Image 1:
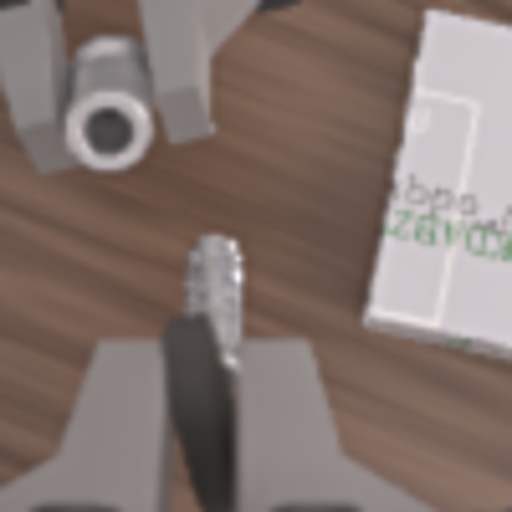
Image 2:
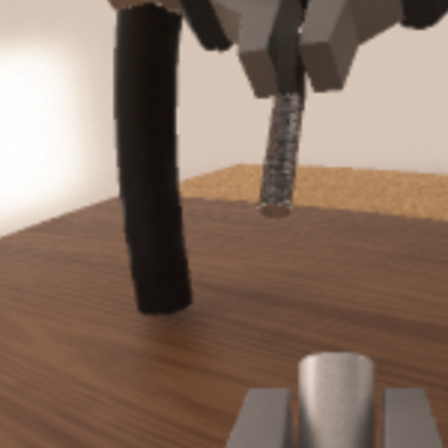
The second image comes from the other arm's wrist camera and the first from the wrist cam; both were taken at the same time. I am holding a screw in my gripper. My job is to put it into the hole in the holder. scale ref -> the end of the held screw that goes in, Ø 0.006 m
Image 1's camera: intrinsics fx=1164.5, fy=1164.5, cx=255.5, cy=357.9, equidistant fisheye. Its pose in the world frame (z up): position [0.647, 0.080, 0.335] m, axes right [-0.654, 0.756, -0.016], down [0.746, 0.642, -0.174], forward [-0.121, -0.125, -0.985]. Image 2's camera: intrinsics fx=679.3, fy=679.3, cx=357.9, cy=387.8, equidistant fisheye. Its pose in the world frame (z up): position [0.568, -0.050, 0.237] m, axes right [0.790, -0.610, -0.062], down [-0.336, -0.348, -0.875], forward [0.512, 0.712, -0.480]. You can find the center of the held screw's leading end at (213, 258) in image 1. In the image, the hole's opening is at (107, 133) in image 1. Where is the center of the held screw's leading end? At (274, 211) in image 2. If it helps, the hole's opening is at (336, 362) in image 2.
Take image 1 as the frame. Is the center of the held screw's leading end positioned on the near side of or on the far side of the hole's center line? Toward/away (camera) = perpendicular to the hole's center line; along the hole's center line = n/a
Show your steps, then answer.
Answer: Image 1: leading end at (213, 258), hole at (107, 133)
Image 2: leading end at (274, 211), hole at (336, 362)
Let g be the gap along the axis, d the offset away from image 1's camera, and s the offset to the right in image 1
s ≈ 12.8 mm
In image 1 it looks 12.7 mm out along the axis: 0.36 g + 0.93 d - 0.11 s = 12.7
In image 2 it looks 26.3 mm out along the axis: 0.96 g - 0.26 d - 0.07 s = 26.3
Solving: g = 29.4 mm, d = 3.8 mm
Answer: Far side
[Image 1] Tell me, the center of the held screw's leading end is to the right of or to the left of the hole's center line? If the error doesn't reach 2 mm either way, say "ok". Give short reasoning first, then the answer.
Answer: Leading end at (213, 258), hole at (107, 133)
Gap along the axis ≈ 29.3 mm
Pushed straight in, it lands at (203, 160)
Its miss has a component of 96.0 px right
Scale that way ≈ 7.48 px/mm
Offset = 96.0 / 7.48 = 12.8 mm
Answer: Right
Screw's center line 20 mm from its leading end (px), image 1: (209, 352)
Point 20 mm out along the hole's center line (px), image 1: (101, 193)
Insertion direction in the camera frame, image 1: [-0.08, -0.53, 0.85]
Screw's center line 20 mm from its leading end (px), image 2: (286, 119)
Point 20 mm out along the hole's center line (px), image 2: (338, 241)
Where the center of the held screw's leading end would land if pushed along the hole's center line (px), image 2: (266, 373)
